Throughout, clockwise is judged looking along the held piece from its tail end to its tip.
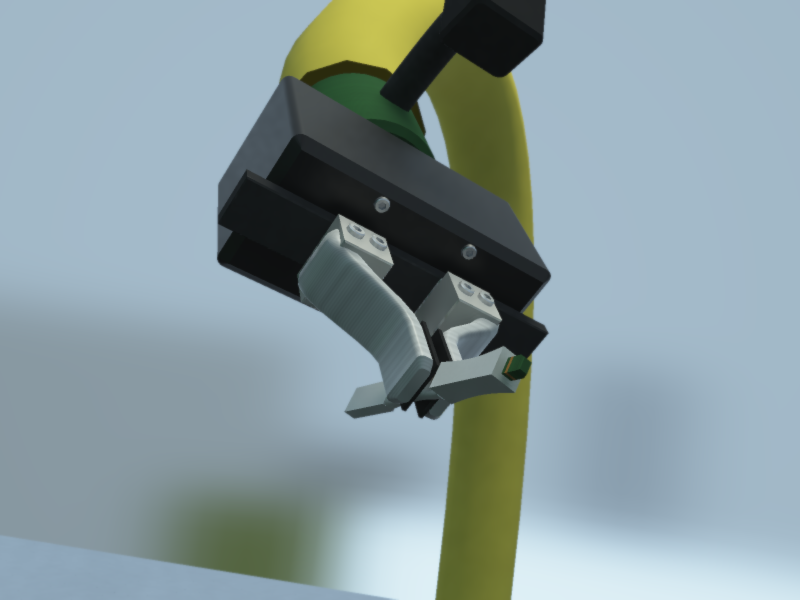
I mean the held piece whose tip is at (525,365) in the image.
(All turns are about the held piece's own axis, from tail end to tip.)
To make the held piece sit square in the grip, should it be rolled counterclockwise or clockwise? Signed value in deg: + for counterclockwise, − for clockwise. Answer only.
-11.9
